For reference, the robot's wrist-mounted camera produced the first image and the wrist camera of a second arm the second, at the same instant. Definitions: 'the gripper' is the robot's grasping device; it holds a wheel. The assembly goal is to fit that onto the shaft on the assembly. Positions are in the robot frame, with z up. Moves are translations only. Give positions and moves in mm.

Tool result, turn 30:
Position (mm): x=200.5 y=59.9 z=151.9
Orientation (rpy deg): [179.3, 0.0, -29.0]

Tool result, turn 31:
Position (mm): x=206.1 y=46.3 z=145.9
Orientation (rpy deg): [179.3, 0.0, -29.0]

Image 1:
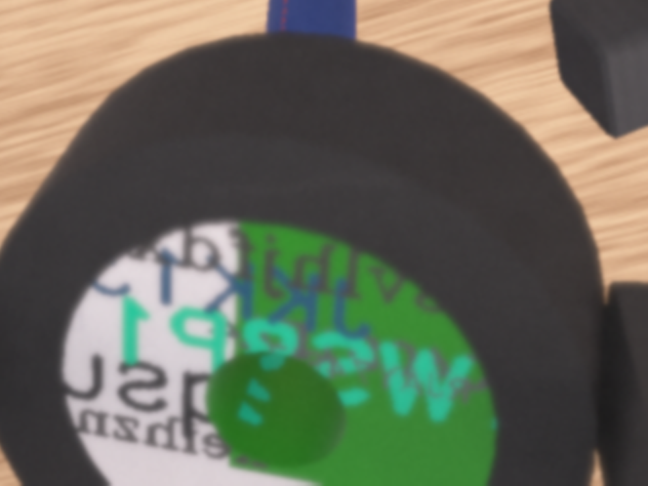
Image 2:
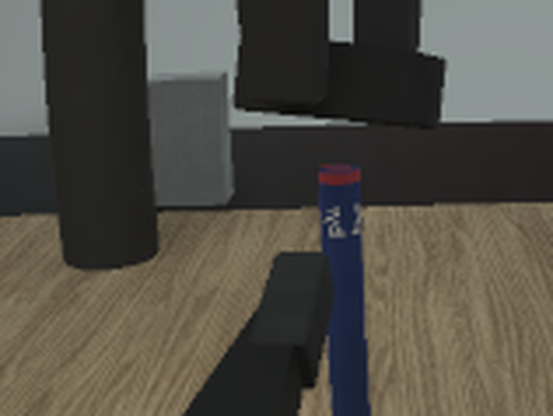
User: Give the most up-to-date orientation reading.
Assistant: [179.3, 0.0, -29.0]
